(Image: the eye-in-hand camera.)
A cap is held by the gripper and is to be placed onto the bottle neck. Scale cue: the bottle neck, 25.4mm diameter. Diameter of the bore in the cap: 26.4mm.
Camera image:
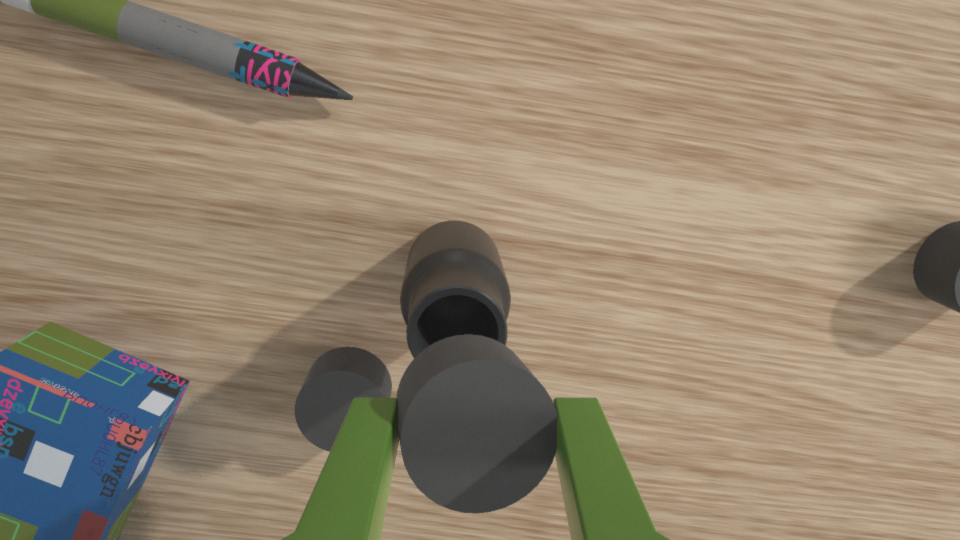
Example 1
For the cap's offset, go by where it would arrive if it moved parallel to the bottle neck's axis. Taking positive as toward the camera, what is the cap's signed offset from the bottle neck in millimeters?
-6.2 mm
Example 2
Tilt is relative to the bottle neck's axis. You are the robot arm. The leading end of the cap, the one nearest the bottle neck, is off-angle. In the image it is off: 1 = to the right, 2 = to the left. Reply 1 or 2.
2
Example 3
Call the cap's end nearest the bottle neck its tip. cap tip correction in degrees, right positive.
7
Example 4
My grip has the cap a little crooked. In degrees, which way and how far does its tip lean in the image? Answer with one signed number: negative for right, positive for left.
7°
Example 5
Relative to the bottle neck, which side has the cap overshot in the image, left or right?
Right
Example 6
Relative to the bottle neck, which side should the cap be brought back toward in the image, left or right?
Left
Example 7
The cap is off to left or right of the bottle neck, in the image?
Right
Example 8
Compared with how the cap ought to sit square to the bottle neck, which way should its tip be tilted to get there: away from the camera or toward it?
Toward it
